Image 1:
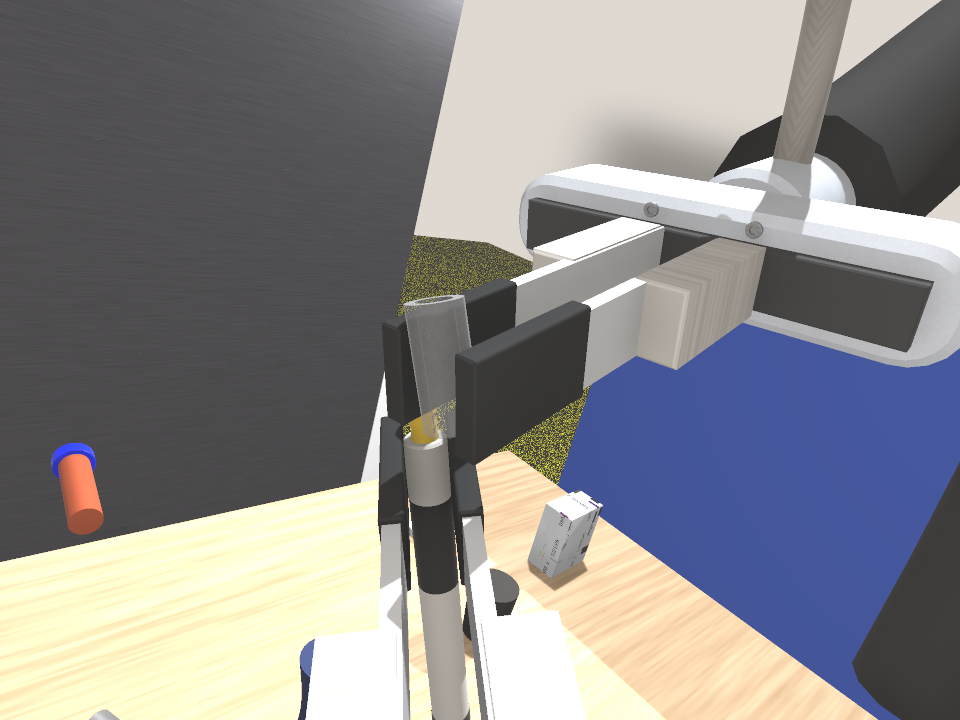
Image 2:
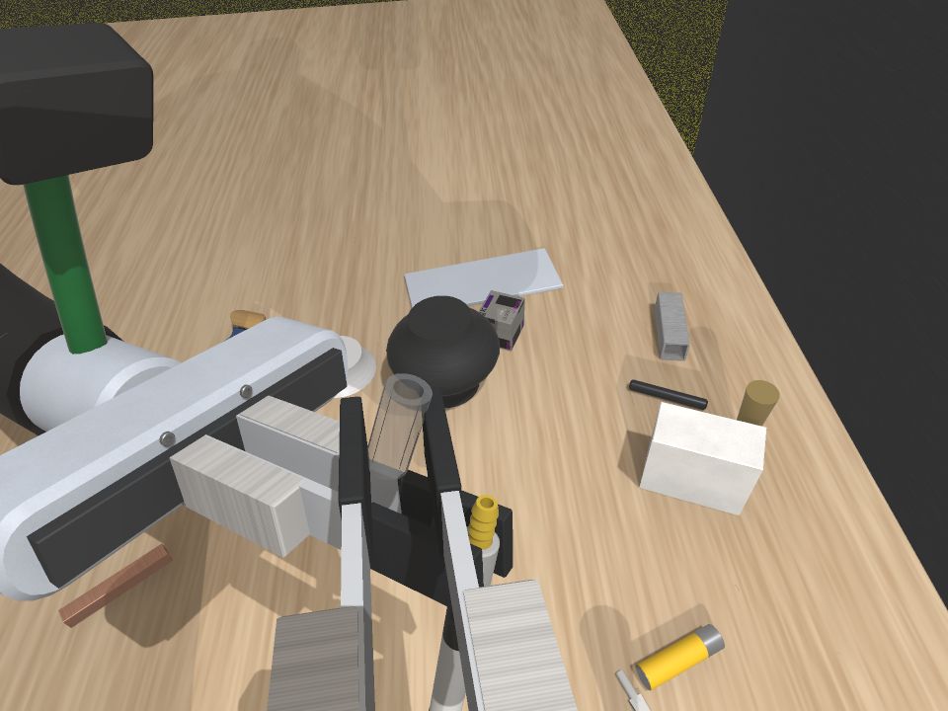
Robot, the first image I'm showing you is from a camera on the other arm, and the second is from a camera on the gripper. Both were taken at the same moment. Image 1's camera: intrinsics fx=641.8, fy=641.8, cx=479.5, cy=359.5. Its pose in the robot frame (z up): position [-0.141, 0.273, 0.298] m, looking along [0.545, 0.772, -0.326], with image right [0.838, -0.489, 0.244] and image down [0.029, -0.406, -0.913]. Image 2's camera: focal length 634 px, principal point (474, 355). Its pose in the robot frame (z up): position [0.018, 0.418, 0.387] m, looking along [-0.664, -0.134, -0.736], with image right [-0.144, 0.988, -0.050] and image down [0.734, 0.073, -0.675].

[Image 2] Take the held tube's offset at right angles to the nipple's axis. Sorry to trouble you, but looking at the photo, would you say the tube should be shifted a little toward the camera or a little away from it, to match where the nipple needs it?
toward

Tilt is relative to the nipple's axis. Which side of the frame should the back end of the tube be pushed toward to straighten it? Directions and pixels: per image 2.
Left

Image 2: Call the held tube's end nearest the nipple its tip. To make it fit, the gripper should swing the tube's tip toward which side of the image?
Right

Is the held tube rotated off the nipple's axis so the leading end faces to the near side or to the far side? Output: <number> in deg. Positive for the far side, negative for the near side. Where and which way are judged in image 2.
1

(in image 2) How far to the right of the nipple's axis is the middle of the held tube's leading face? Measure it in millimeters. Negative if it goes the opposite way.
-28

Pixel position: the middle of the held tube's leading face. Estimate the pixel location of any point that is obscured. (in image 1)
(453, 428)

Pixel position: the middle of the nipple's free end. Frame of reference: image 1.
(419, 385)

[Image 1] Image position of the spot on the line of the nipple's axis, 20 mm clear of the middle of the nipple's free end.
(412, 308)

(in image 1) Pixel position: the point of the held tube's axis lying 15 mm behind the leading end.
(442, 359)

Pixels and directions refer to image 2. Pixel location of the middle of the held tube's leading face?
(386, 464)

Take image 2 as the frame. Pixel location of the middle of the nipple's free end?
(486, 502)

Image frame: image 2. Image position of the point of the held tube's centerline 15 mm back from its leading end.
(398, 424)

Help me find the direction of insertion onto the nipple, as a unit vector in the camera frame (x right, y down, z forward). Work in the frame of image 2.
[-0.13, 0.83, 0.55]

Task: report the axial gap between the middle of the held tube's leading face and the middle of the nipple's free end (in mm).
1 mm

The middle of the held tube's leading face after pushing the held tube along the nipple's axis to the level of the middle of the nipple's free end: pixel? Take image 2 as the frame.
(386, 467)

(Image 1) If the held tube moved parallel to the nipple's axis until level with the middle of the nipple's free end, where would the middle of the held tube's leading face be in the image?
(453, 434)
